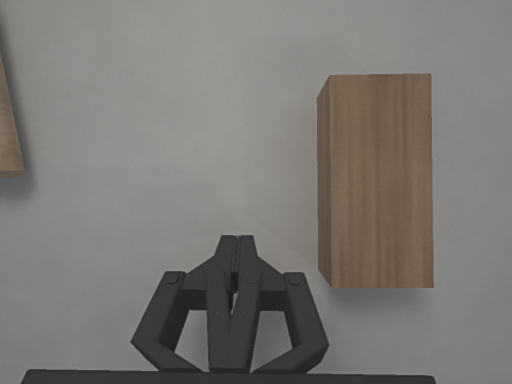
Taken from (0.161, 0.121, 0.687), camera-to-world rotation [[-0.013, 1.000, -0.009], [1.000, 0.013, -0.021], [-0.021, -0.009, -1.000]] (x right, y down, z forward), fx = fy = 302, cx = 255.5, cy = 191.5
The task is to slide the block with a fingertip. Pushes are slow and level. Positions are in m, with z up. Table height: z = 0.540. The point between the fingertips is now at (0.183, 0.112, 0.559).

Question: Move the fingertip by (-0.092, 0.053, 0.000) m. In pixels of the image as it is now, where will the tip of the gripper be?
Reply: (366, 29)

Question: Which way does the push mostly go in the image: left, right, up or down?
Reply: up

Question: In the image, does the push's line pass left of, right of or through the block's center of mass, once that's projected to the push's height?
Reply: Left of it

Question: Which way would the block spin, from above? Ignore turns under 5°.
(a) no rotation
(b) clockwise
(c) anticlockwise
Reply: b

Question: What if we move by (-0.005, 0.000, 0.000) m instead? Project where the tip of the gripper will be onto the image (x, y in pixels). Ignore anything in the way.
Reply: (238, 236)
